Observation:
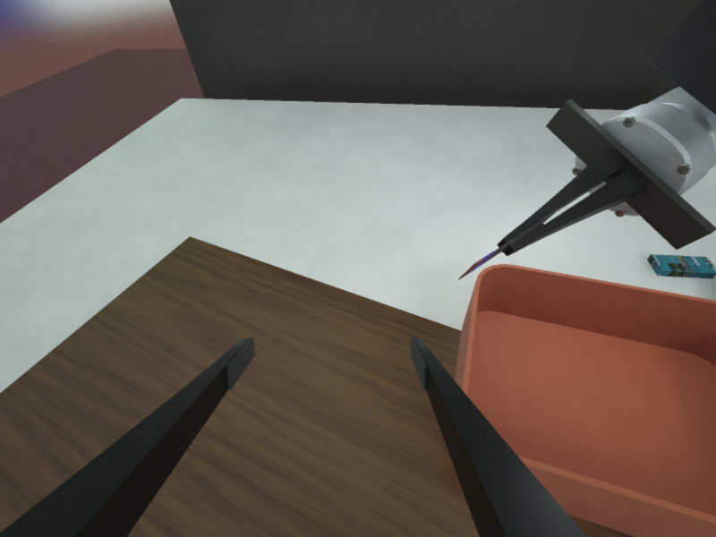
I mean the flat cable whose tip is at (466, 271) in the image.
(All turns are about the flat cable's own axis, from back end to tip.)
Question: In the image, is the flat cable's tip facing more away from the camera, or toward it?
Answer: toward
